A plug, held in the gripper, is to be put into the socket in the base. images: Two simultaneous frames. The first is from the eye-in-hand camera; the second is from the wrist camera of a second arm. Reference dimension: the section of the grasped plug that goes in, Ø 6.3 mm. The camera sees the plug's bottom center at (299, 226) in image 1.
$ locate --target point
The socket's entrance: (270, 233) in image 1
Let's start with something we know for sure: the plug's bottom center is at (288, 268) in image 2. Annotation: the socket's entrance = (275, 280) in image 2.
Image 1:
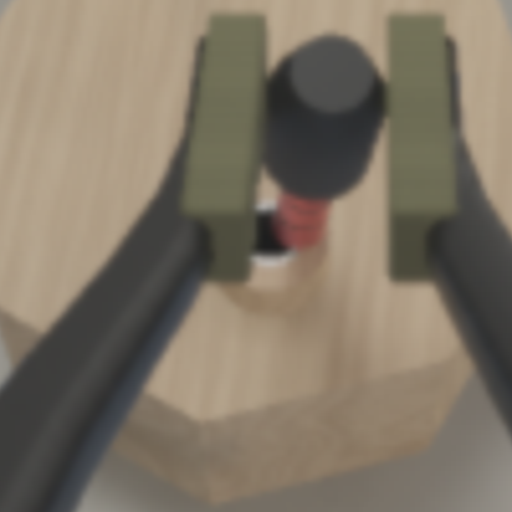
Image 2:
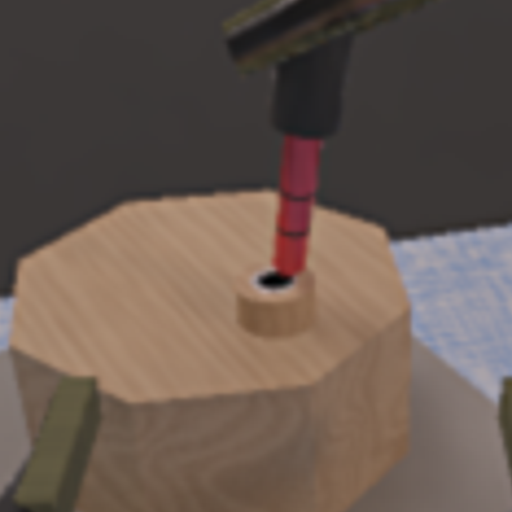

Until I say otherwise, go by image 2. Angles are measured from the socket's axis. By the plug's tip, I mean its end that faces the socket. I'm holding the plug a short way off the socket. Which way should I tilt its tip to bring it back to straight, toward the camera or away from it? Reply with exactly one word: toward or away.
toward

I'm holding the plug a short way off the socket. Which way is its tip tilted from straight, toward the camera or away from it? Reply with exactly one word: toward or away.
away

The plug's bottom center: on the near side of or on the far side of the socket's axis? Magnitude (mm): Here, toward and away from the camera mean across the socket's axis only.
2.5 mm to the far side

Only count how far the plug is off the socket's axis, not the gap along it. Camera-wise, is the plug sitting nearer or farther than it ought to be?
farther

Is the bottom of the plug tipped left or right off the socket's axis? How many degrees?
7 deg left

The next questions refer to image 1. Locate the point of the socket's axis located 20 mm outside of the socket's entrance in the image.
(269, 157)

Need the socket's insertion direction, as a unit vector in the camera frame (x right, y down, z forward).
[-0.04, 0.49, 0.87]

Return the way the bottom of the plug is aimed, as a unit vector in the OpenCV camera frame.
[-0.09, 0.34, 0.94]

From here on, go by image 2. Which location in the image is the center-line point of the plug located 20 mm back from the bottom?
(299, 173)

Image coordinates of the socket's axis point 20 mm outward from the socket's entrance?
(269, 179)

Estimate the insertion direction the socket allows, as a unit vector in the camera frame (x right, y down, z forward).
[0.03, 0.79, 0.61]

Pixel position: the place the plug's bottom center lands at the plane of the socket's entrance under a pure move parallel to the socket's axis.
(288, 273)

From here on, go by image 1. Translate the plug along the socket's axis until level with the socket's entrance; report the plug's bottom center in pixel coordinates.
(299, 229)

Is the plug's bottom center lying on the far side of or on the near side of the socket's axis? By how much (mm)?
0.6 mm to the far side
